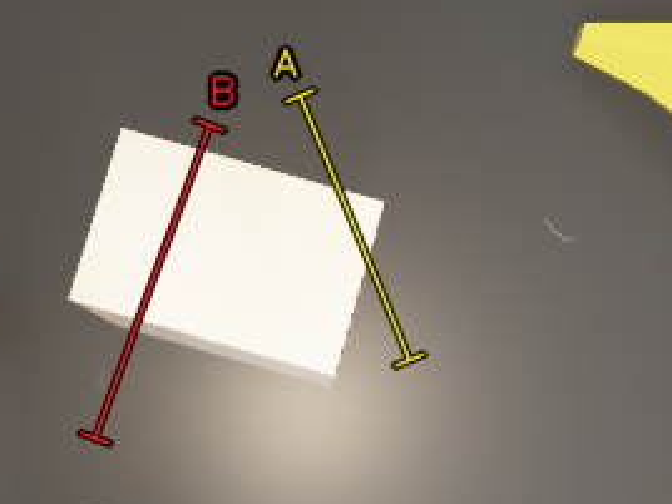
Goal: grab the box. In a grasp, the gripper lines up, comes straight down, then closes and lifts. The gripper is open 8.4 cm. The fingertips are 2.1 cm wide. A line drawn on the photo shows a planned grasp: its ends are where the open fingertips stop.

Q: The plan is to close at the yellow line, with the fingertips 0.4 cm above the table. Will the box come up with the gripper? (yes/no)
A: no
